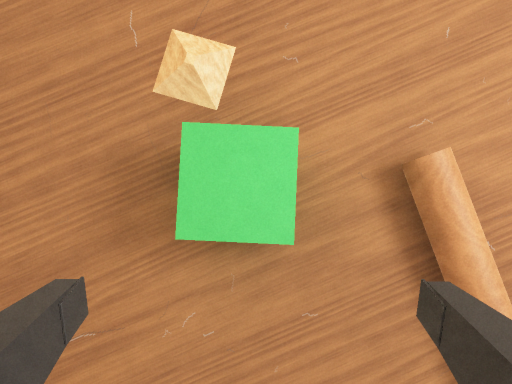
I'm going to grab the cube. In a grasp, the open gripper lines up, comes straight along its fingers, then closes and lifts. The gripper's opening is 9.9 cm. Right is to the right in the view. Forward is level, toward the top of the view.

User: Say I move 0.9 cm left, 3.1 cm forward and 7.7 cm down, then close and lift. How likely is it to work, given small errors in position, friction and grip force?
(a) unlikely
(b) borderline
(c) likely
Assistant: c

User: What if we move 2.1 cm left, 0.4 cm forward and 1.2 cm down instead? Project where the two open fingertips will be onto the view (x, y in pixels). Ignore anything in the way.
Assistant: [38, 275] and [339, 277]

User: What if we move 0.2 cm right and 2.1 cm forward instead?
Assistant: [95, 225] and [423, 228]
